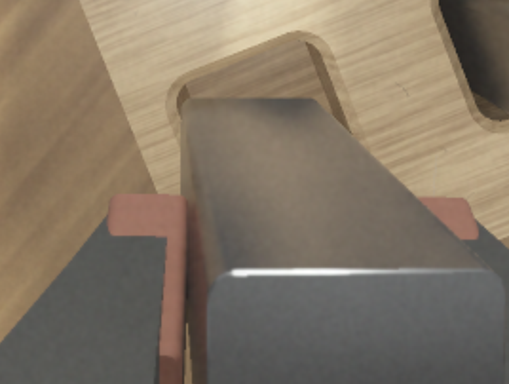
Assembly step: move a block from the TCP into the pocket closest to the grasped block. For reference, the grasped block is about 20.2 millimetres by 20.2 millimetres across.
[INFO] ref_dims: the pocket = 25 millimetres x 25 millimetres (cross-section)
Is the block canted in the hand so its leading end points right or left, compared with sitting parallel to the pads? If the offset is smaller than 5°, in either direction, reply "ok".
ok

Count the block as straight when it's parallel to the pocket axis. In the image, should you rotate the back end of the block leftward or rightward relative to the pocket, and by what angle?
Leftward, 3°

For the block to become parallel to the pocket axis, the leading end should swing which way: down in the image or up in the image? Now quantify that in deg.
1° up

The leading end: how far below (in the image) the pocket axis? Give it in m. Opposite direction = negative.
0.0014

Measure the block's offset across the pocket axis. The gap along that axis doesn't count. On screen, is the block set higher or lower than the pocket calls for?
lower

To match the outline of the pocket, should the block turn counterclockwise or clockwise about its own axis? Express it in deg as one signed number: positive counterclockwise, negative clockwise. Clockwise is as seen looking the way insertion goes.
22

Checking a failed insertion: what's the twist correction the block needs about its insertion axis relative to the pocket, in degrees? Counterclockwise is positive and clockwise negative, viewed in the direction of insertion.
22°

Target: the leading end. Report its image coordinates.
[250, 167]

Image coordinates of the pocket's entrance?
[269, 134]

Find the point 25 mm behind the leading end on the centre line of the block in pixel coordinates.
[270, 214]

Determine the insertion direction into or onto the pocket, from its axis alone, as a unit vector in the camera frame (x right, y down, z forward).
[-0.01, -0.07, 1.00]

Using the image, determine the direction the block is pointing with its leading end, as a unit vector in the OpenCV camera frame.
[-0.06, -0.05, 1.00]

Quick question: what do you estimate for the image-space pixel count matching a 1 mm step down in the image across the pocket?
6.2

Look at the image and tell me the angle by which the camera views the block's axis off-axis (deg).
14

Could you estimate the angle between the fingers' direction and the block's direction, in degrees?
22

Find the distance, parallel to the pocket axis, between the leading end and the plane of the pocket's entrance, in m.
Can't tell exactly from nearly end-on: probably 0.0010 to 0.0180 m. A look from the side would settle it.

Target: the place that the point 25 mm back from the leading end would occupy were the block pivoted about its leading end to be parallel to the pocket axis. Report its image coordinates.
[259, 219]

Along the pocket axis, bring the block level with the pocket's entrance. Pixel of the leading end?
[246, 142]

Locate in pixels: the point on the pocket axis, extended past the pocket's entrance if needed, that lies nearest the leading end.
[276, 157]

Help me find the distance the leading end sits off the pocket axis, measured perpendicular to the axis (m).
0.0040
